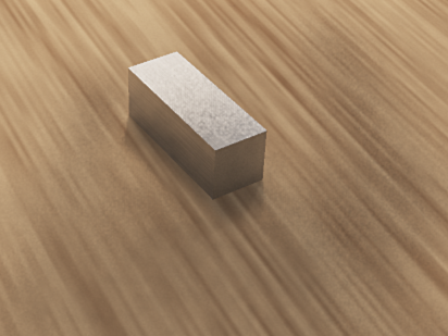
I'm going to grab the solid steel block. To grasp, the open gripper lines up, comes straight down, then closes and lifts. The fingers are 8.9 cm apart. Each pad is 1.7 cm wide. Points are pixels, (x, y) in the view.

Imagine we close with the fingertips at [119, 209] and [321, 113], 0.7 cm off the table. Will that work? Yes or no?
Yes
